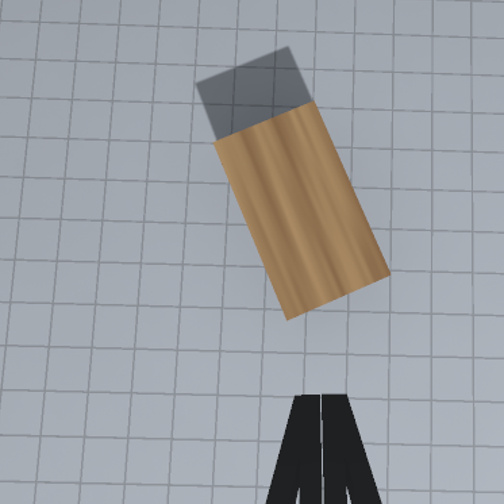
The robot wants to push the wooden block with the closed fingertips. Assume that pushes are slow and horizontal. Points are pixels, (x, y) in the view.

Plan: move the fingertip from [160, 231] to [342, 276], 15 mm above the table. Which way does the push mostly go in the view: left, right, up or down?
right

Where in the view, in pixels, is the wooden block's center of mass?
[301, 211]

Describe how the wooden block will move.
It slides, and turns counterclockwise by about 35° (seen from above).
